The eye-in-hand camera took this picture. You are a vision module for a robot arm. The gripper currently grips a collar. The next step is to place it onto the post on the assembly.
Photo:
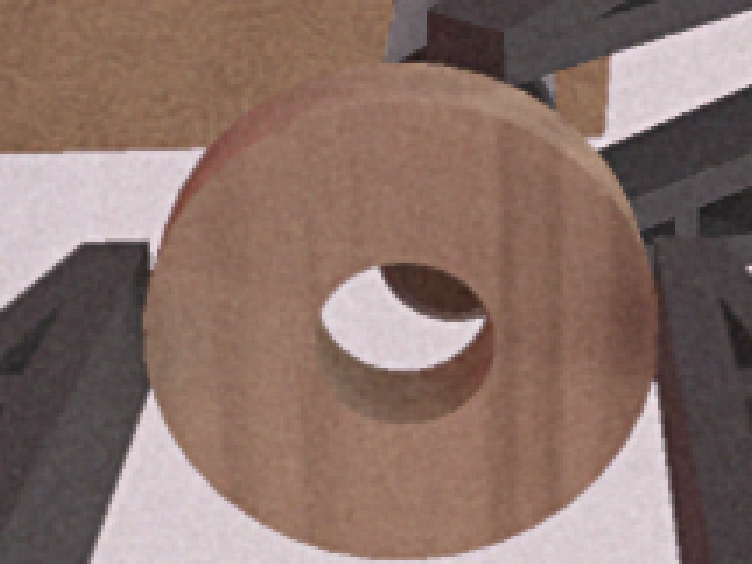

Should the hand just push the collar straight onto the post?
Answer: No. Swing the collar's back end 4 deg left, pivoting on its leading end. Move the collar 3 mm right and 2 mm closer to the camera. Then guide it straight on.
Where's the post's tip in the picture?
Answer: [453, 259]
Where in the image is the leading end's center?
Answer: [403, 294]
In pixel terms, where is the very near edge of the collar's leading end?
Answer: [426, 62]
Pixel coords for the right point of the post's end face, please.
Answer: [512, 266]
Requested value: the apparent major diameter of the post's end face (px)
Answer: 118 px
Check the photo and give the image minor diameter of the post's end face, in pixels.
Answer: 107 px
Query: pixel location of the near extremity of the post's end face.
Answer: [459, 205]
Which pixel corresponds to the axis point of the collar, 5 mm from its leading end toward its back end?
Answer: [404, 327]
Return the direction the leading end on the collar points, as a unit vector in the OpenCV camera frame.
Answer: [-0.09, -0.45, 0.89]
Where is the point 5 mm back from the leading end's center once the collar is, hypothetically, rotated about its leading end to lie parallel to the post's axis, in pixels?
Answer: [399, 327]
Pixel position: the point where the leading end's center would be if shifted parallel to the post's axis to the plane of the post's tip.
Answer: [406, 277]
